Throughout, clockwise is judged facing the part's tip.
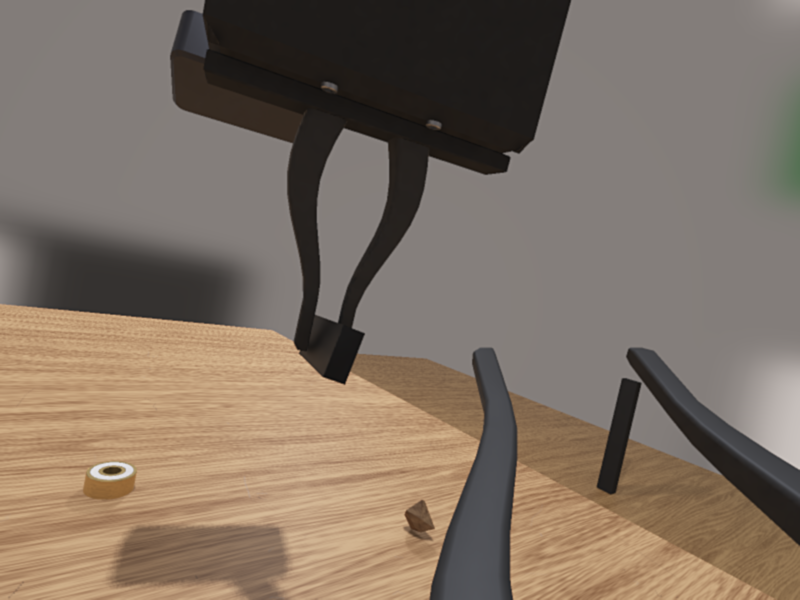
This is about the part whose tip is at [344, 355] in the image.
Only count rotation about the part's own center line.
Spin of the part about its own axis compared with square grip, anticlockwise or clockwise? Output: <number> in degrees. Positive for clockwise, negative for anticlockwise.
11
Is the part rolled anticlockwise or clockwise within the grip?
clockwise
